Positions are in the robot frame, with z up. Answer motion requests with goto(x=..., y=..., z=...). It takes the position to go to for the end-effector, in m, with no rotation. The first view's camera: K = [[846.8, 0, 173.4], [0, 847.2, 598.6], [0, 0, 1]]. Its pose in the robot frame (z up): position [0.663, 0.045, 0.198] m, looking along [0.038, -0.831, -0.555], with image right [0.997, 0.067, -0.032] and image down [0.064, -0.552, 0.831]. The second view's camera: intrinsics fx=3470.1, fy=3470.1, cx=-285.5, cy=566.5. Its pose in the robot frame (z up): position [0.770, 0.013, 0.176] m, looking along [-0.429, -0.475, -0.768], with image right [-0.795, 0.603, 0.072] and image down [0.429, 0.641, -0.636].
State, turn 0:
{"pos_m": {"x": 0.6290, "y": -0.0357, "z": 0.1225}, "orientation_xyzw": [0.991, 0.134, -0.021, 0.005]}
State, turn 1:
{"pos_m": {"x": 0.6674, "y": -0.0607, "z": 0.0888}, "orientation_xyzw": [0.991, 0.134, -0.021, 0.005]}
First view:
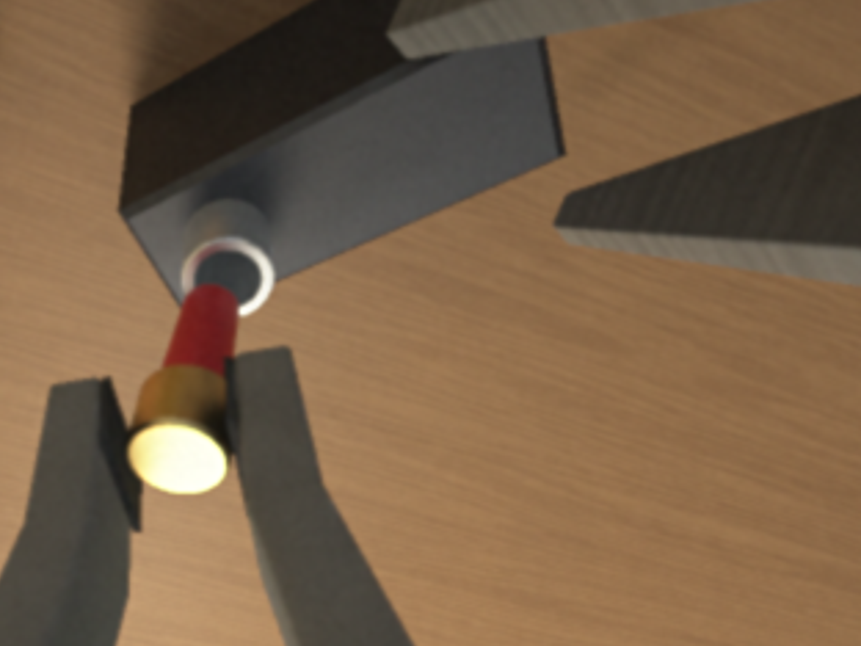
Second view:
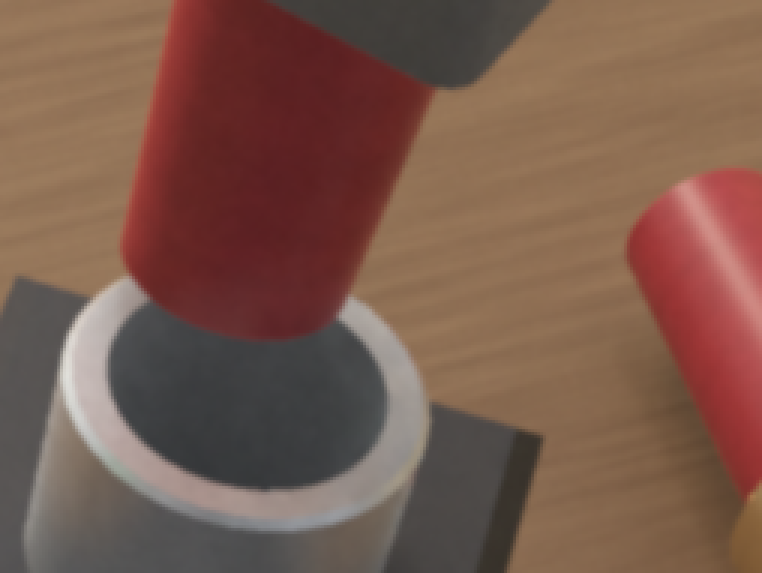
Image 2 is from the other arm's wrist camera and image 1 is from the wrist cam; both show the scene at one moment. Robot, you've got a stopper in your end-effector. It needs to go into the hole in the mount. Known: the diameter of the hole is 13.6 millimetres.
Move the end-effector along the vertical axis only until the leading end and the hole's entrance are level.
goto(x=0.6674, y=-0.0607, z=0.0862)
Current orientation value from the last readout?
[0.991, 0.134, -0.021, 0.005]
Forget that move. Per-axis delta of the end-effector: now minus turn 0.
{"x": 0.0384, "y": -0.0250, "z": -0.0337}
